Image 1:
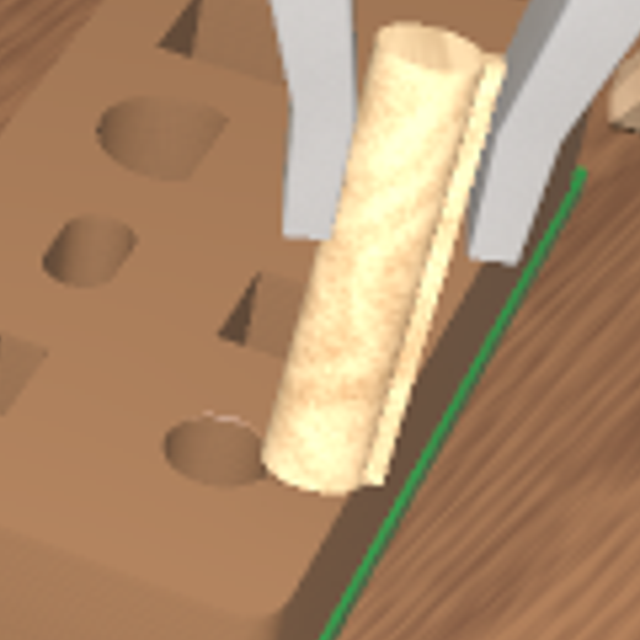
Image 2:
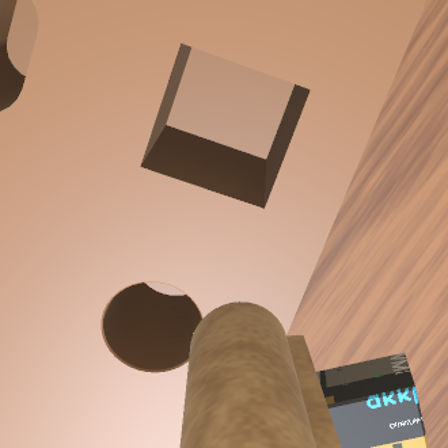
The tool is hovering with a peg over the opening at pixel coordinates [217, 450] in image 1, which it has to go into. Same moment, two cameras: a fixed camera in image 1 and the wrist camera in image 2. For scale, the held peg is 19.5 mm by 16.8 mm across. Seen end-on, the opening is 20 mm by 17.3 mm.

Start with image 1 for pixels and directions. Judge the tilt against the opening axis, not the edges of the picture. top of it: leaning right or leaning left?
right

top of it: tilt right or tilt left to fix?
left

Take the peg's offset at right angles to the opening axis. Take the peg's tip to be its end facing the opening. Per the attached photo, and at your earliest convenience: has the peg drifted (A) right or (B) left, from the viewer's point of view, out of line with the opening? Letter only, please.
A

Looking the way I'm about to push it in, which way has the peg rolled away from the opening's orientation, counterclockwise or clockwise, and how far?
Counterclockwise, 19°.

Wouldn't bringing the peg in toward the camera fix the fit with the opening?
No

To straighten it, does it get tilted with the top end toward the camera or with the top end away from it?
Top toward

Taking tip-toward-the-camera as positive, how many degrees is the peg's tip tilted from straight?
12 degrees

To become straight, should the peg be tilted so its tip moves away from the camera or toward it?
It should be tilted so its tip moves away from the camera.
